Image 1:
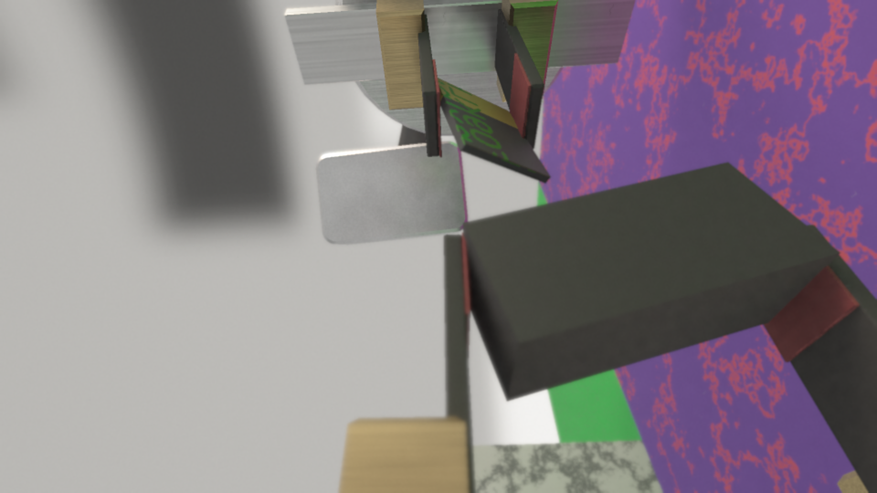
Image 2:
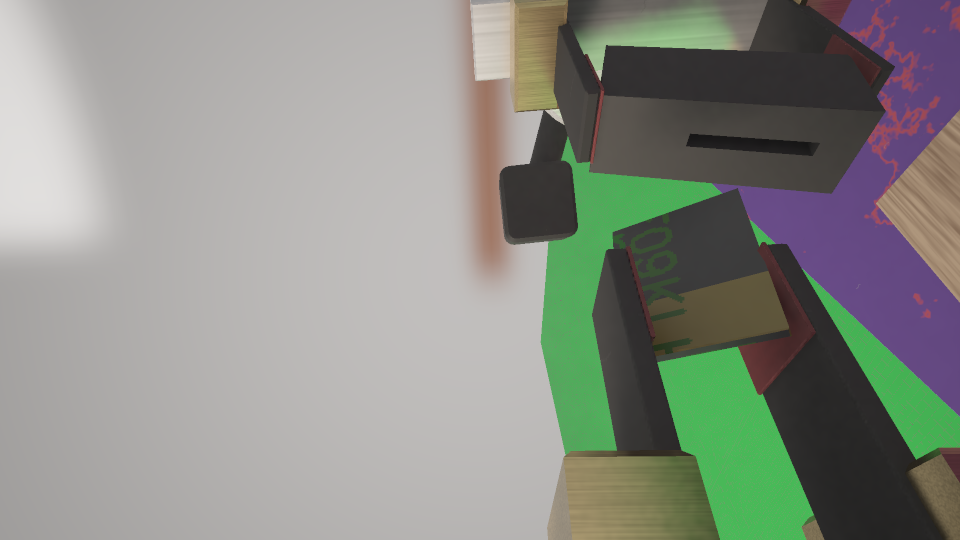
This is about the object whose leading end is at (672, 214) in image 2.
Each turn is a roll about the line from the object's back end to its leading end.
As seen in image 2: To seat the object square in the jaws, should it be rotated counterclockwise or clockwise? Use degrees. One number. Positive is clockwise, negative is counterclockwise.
31.5
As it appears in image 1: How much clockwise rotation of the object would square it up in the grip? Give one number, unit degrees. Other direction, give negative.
-31.5
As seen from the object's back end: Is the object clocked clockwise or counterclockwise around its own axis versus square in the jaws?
Counterclockwise
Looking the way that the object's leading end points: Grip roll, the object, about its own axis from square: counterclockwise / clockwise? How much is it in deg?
31.5° counterclockwise
